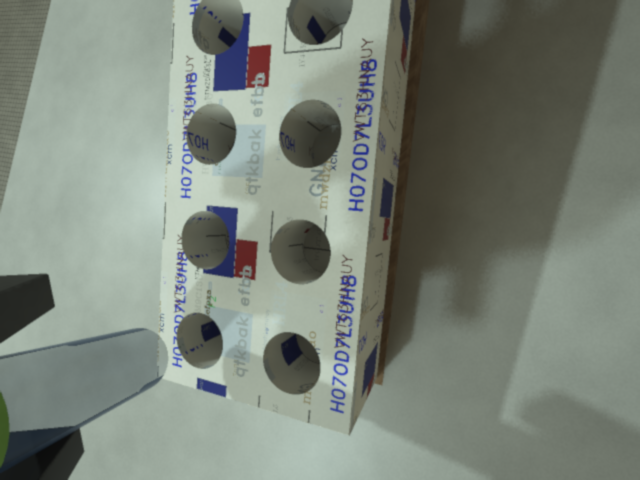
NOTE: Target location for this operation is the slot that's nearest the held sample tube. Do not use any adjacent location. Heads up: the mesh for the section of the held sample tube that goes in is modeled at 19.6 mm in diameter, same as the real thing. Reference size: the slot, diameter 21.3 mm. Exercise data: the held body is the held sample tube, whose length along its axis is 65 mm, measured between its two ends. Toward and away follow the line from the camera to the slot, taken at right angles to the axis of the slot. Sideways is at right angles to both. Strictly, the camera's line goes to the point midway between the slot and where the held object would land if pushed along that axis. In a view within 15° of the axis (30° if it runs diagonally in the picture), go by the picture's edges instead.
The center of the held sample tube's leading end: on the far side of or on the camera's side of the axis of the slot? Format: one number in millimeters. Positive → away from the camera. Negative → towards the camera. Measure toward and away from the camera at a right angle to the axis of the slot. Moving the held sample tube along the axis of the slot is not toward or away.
4.7
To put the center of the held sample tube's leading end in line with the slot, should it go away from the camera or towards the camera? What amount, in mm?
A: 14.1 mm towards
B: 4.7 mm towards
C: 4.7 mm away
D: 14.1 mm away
B
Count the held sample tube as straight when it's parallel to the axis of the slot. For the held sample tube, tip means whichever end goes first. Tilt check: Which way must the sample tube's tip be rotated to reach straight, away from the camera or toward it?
The tip must be rotated 21° toward the camera.
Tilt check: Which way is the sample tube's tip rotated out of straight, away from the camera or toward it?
The tip is rotated 21° away from the camera.
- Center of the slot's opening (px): (199, 340)
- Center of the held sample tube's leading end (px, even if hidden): (139, 358)
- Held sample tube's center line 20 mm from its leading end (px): (98, 374)
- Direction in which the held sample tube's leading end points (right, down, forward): [0.03, 0.12, 0.99]
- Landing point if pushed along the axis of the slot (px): (187, 338)
